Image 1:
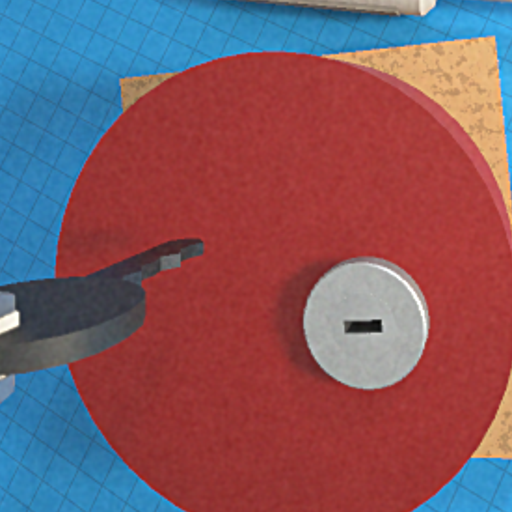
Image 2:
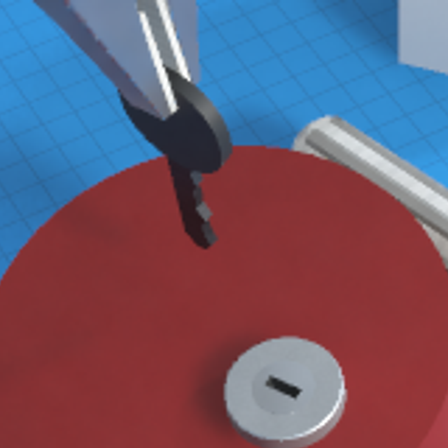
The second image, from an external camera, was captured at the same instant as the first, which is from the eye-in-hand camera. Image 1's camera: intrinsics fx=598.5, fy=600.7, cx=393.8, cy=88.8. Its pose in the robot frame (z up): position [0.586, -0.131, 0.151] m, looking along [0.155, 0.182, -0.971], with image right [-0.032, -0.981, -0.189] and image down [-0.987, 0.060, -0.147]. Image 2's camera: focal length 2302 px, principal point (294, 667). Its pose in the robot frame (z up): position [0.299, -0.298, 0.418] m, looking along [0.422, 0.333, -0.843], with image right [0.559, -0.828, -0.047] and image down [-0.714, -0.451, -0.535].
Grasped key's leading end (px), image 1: (194, 244)
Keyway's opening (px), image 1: (363, 326)
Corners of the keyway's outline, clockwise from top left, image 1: (343, 320), (381, 319), (382, 332), (344, 333)
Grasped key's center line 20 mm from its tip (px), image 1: (138, 270)
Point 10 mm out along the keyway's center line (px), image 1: (351, 346)
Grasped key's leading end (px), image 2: (204, 243)
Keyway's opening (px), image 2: (283, 387)
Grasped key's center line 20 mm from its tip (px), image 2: (191, 188)
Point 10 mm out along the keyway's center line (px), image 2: (277, 362)
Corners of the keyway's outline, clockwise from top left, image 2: (270, 375), (302, 389), (295, 399), (264, 384)
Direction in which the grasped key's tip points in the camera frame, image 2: [0.10, 0.43, 0.89]
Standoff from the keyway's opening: 7.4 mm
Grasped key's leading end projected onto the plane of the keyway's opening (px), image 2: (209, 262)
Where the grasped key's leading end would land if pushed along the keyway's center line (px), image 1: (211, 235)
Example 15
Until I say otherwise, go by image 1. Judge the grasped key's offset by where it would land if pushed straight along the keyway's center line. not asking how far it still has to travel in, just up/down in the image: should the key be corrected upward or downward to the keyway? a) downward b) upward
a
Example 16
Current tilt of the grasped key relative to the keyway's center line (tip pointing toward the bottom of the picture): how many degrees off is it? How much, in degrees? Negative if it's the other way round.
1
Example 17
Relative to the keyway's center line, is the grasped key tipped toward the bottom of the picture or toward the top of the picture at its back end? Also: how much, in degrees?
1 degree up
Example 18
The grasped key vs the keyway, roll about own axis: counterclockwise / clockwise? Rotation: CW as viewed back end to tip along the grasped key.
Clockwise
